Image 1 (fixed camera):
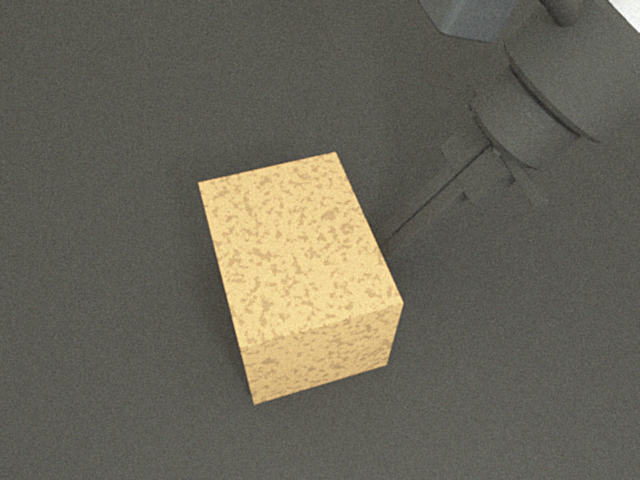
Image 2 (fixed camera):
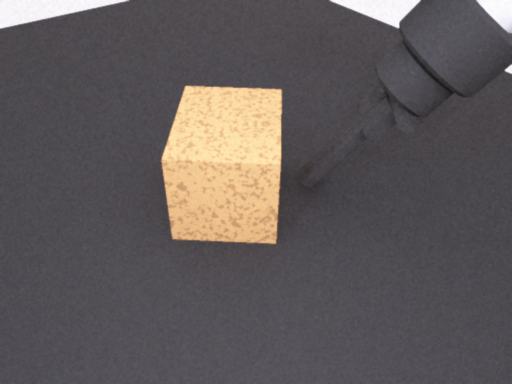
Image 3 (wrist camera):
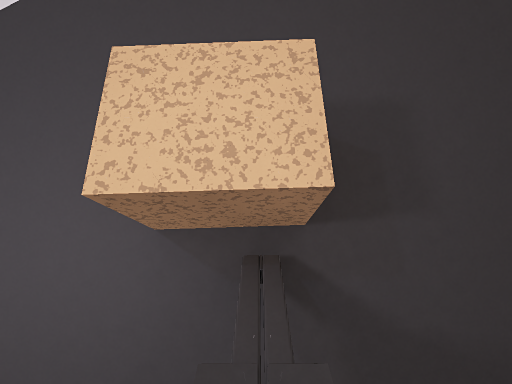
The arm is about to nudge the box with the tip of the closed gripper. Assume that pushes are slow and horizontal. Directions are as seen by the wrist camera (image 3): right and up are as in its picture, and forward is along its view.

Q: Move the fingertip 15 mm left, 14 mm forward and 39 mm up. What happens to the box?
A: It slides along with almost no turn.

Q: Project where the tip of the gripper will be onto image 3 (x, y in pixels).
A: [238, 197]

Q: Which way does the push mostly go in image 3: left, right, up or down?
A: up

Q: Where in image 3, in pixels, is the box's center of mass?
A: [222, 148]

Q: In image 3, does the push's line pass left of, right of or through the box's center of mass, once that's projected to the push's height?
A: Through it
